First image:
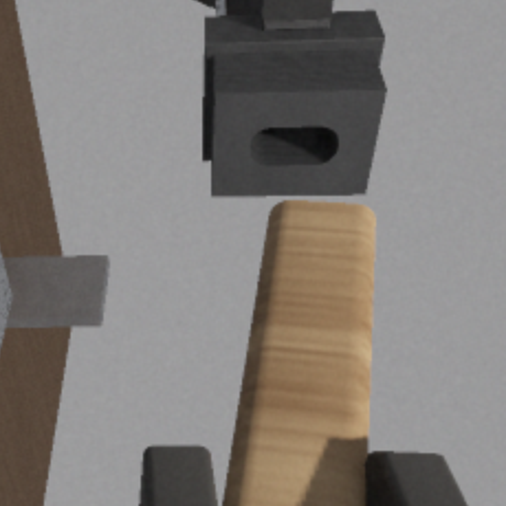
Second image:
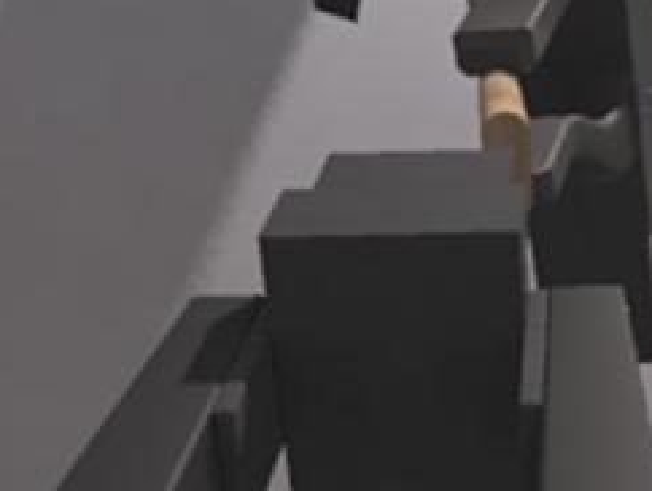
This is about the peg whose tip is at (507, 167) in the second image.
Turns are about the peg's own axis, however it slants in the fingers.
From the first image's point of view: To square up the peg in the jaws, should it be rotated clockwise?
Yes

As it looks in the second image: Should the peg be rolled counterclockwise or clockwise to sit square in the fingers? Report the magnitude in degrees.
Counterclockwise, 7°

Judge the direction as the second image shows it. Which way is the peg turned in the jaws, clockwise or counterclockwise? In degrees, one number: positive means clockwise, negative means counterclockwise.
+7

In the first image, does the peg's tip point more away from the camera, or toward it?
Away
